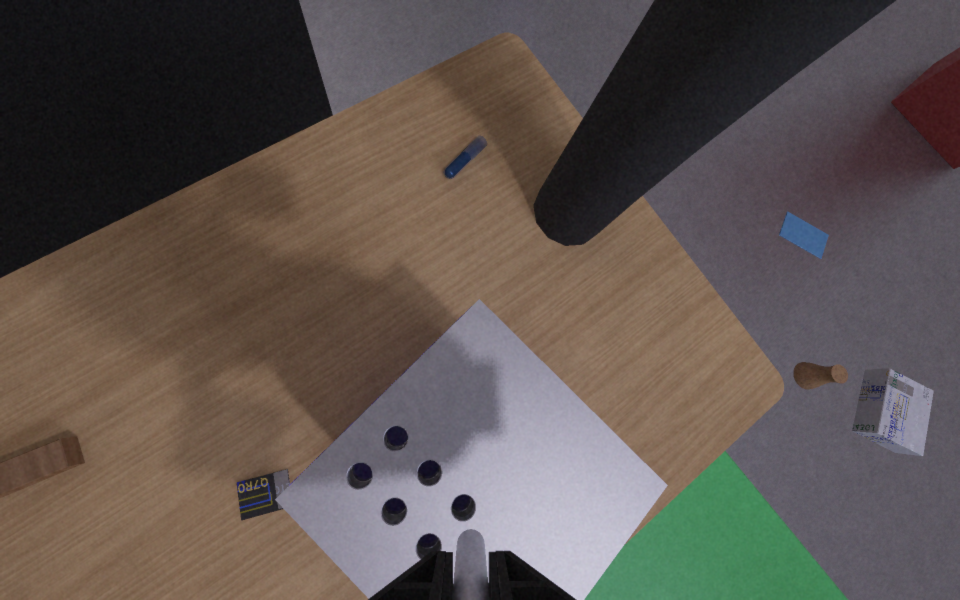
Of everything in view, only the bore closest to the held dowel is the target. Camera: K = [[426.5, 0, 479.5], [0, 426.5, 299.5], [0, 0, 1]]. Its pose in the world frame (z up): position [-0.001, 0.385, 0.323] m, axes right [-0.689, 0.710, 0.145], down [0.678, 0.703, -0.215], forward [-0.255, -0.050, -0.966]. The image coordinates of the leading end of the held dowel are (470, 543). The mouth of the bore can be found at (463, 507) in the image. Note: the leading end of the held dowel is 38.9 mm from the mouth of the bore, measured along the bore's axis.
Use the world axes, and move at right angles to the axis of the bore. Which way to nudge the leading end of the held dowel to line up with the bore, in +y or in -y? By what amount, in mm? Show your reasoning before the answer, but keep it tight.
Move right ≈ 2.1 mm, along [-0.70, 0.72, 0.00]
Move down in the image ≈ -0.2 mm, along [0.72, 0.70, 0.00]
y: 2.1 × 0.72 + -0.2 × 0.7 = 1.4 mm
Final answer: 1.4 mm +y
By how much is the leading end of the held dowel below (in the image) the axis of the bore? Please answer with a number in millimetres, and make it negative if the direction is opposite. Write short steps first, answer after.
Tip at (470, 543), bore at (463, 507)
Gap along the axis ≈ 38.9 mm
Pushed straight in, it lands at (457, 508)
Its miss has a component of 0.6 px down in the image
Scale that way ≈ 2.89 px/mm
Offset = 0.6 / 2.89 = 0.2 mm
Final answer: +0.2
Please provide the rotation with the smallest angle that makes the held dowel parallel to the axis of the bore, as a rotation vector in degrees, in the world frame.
[-5, -5, 0]
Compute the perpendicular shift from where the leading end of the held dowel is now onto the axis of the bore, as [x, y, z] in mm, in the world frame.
[-1.6, 1.4, 0.0]
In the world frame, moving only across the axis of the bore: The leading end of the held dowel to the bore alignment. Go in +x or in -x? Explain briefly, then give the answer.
Move right ≈ 2.1 mm, along [-0.70, 0.72, 0.00]
Move down in the image ≈ -0.2 mm, along [0.72, 0.70, 0.00]
x: 2.1 × -0.7 + -0.2 × 0.72 = -1.6 mm
Final answer: -x
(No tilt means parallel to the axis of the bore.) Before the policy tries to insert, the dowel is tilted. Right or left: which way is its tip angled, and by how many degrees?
Right, 7 degrees
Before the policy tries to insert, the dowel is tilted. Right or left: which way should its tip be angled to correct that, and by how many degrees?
Left, 7 degrees
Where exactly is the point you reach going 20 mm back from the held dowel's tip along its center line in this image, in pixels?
(470, 572)
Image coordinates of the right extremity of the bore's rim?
(475, 507)
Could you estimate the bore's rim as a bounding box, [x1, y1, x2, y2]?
[451, 494, 475, 520]
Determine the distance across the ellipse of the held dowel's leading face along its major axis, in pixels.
25
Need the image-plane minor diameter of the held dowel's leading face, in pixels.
23
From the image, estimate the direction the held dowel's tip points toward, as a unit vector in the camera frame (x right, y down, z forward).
[-0.02, 0.21, 0.98]
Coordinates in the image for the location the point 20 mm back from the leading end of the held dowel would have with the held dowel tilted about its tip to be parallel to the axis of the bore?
(481, 571)
